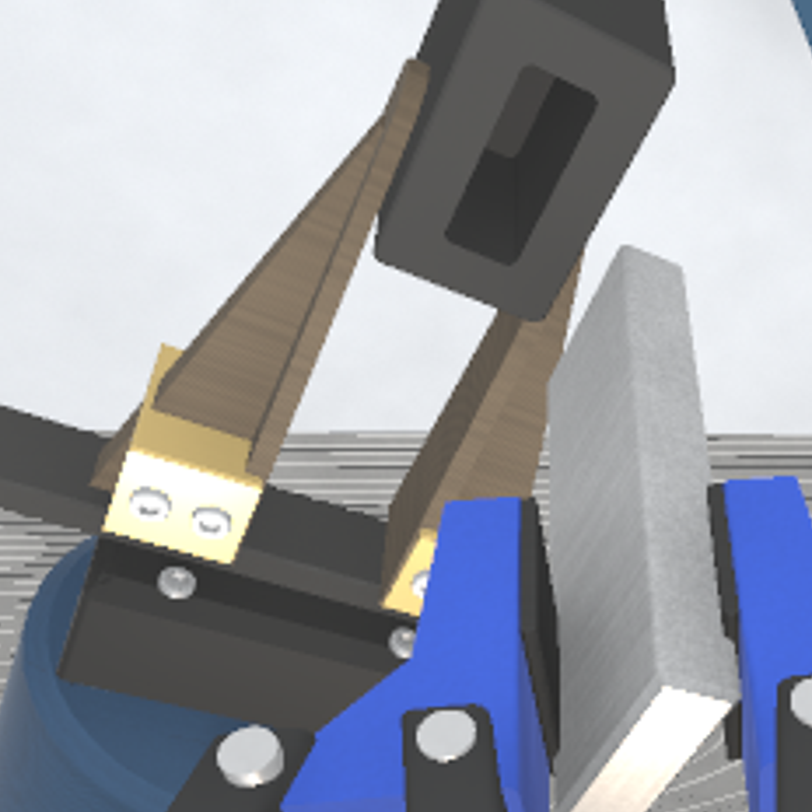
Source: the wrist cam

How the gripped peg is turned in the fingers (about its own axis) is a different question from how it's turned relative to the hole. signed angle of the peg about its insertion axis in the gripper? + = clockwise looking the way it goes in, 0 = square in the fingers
+29°
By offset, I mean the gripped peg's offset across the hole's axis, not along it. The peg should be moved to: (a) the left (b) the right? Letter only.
a
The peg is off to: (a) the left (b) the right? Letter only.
b
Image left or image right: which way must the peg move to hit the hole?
Image left
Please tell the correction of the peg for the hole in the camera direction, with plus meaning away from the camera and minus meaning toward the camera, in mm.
-21 mm
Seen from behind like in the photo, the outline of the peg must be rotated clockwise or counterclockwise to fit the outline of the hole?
clockwise
